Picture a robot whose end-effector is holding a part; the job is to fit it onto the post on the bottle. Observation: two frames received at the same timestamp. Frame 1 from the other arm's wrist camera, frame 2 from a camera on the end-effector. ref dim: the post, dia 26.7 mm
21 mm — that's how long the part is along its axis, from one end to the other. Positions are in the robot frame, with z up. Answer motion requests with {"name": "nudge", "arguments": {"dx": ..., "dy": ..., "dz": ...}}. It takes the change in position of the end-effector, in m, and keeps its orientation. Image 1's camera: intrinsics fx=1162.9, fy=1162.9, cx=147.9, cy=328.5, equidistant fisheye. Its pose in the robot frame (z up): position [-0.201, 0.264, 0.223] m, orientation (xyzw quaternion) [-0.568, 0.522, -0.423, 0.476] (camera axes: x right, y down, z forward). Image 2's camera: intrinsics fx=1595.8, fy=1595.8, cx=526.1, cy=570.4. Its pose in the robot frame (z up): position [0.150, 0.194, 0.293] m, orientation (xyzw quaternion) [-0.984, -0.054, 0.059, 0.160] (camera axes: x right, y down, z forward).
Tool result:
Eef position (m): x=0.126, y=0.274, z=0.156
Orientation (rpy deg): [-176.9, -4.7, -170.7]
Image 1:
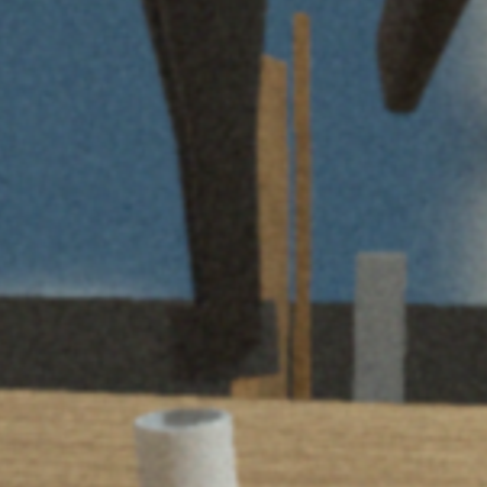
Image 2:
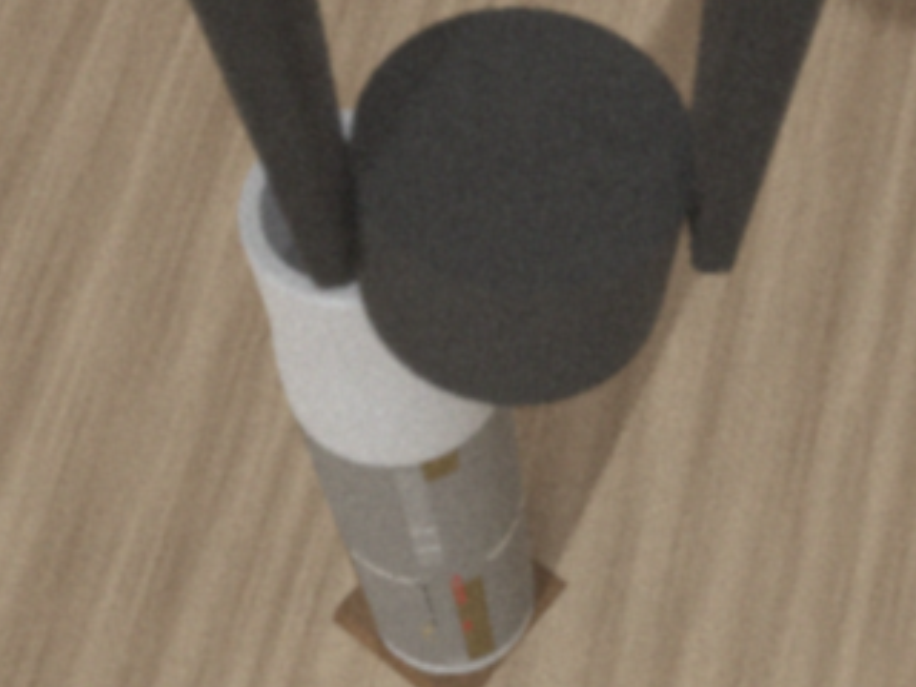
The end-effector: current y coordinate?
0.274
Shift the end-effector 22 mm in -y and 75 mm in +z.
{"name": "nudge", "arguments": {"dx": 0.000, "dy": -0.022, "dz": 0.075}}
